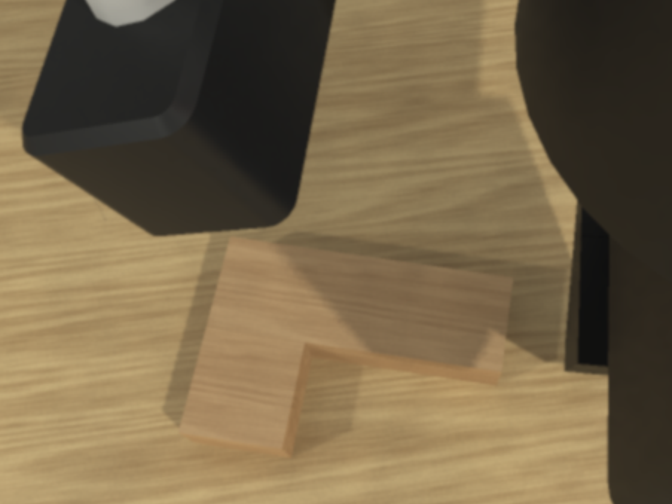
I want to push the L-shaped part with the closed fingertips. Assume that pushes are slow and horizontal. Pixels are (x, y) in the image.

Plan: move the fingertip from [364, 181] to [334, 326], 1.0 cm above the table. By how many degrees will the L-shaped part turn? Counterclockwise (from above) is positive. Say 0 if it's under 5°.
0
